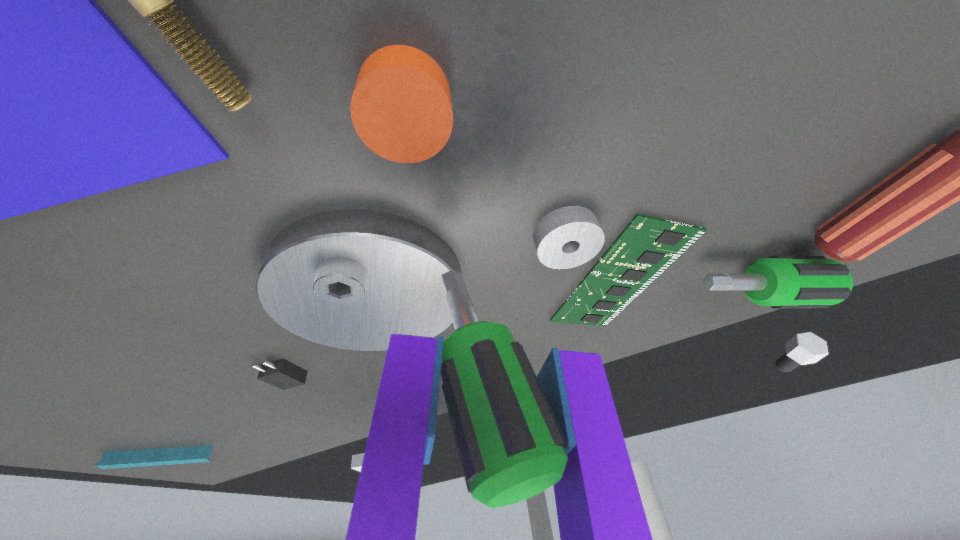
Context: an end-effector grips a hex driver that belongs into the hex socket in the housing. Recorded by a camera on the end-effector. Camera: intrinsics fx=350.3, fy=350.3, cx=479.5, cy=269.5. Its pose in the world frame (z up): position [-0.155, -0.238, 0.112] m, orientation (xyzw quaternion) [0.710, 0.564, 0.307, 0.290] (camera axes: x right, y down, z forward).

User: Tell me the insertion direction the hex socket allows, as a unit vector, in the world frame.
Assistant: [0.00, 0.00, -1.00]

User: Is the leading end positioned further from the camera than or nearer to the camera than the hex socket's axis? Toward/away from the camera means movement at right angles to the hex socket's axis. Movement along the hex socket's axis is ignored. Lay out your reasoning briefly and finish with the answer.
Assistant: Leading end at (450, 277), hex socket at (339, 290)
Gap along the axis ≈ 1.0 mm
Pushed straight in, it lands at (450, 275)
Its miss has a component of 21.0 px nearer to the camera
Scale that way ≈ 1.59 px/mm
Offset = 21.0 / 1.59 = 13.2 mm
Final answer: Nearer

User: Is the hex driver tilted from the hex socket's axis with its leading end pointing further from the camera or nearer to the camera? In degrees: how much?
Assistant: Further, 7°

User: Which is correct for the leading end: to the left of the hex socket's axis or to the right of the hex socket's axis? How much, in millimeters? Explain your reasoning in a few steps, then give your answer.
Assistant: Leading end at (450, 277), hex socket at (339, 290)
Gap along the axis ≈ 1.0 mm
Pushed straight in, it lands at (450, 275)
Its miss has a component of 109.6 px to the right
Scale that way ≈ 2.62 px/mm
Offset = 109.6 / 2.62 = 41.8 mm
Final answer: Right, 41.8 mm

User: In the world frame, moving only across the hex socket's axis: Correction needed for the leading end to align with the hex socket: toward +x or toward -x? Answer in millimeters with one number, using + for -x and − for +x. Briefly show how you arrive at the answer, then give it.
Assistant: Move to the right ≈ -41.9 mm, along [0.39, 0.92, 0.00]
Move further from the camera ≈ 13.3 mm, along [0.92, -0.39, 0.00]
x: -41.9 × 0.39 + 13.3 × 0.92 = -4.1 mm
Final answer: 4.1

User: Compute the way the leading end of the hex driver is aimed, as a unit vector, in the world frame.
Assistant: [0.05, -0.20, -0.98]

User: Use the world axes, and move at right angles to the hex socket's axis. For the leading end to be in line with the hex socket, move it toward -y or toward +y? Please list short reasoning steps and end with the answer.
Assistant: Move to the right ≈ -41.9 mm, along [0.39, 0.92, 0.00]
Move further from the camera ≈ 13.3 mm, along [0.92, -0.39, 0.00]
y: -41.9 × 0.92 + 13.3 × -0.39 = -43.7 mm
Final answer: -y

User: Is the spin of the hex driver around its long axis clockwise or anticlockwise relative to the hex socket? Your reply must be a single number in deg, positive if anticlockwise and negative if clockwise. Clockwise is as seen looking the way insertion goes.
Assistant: 5

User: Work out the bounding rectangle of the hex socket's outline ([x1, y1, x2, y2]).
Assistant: [327, 283, 350, 297]

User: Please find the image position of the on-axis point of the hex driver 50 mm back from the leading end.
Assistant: (491, 393)

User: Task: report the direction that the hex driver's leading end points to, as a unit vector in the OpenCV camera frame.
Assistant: [-0.30, -0.67, 0.68]

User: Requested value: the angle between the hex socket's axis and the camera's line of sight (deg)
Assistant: 53°
